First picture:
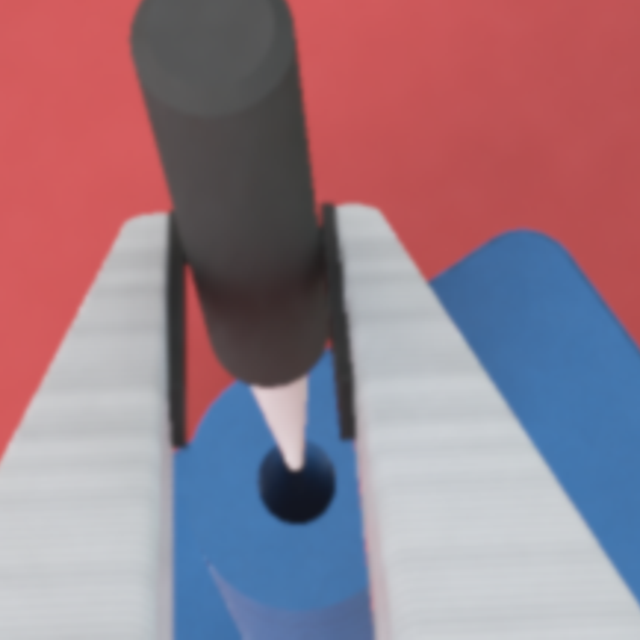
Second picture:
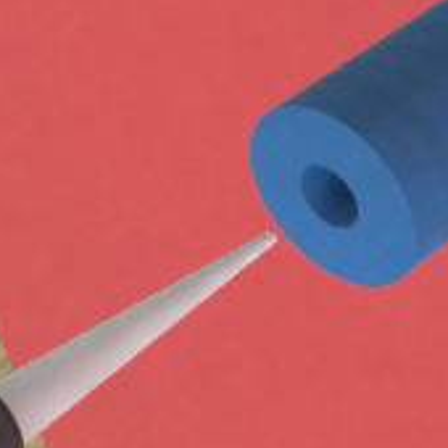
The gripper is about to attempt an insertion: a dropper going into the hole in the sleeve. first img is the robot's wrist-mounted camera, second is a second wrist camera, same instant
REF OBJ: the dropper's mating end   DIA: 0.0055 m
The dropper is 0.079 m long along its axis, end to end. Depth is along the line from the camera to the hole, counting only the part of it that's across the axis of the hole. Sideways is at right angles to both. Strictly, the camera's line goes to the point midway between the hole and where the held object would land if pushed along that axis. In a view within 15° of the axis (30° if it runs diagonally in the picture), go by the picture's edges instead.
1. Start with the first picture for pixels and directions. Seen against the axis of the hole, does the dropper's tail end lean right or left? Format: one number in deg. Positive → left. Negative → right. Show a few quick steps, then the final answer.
Tip at (295,461)
50 mm back along its center line: (251,237)
If it were straight, that would be at (232,234)
The difference has a component of 19.6 px right
At about 16.46 px/mm, that's 19.6 / 16.46 = 1.2 mm
Its tail end leans asin(1.2 / 50) = 1° that way, so its tip points left
Answer: -1
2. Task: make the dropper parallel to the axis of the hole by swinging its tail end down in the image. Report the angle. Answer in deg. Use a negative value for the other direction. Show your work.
Tip at (295,461)
50 mm back along its center line: (251,237)
If it were straight, that would be at (232,234)
The difference has a component of 4.0 px down in the image
At about 16.64 px/mm, that's 4.0 / 16.64 = 0.2 mm
Its tail end leans asin(0.2 / 50) = 0° that way
Answer: 0
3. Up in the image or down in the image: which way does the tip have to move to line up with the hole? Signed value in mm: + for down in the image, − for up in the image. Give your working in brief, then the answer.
Tip at (295,461), hole at (296,481)
Gap along the axis ≈ 8.4 mm
Pushed straight in, it lands at (303,489)
Its miss has a component of 8.0 px down in the image
Scale that way ≈ 13.02 px/mm
Offset = 8.0 / 13.02 = 0.6 mm
Answer: -0.6
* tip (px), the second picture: (272,236)
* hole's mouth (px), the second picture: (328,196)
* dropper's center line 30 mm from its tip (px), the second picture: (26,401)
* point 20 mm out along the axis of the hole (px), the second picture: (179,300)
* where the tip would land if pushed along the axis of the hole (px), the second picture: (333,194)
